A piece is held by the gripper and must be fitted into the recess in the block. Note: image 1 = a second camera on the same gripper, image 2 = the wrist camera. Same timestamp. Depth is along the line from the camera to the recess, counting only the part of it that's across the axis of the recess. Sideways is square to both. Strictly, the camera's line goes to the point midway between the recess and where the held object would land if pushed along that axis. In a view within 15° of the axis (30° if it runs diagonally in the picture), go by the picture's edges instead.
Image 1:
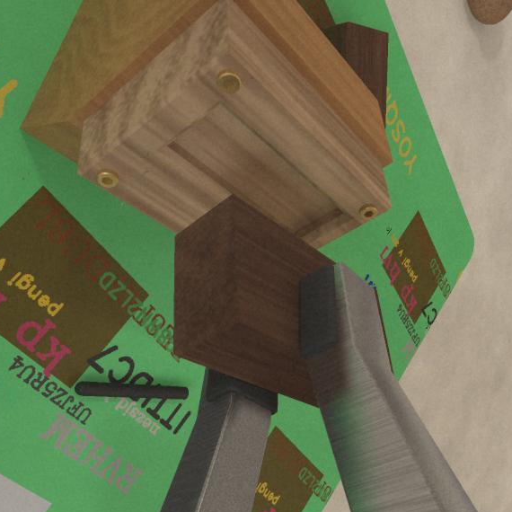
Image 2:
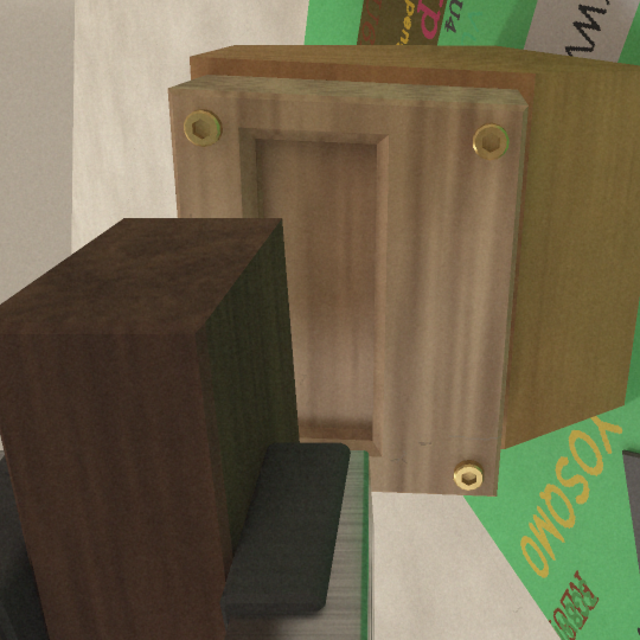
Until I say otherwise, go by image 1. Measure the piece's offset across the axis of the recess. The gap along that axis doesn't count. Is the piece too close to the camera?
Yes.
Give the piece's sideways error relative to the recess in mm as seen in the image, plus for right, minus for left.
+3.6 mm
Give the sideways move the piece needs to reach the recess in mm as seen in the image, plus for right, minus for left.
-3.6 mm
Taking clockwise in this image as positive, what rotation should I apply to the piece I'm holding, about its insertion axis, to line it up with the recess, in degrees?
+3°
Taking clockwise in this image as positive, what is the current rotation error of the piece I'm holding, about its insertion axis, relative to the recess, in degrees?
-3°
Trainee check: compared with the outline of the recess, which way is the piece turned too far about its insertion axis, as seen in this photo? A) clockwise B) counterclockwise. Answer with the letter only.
B
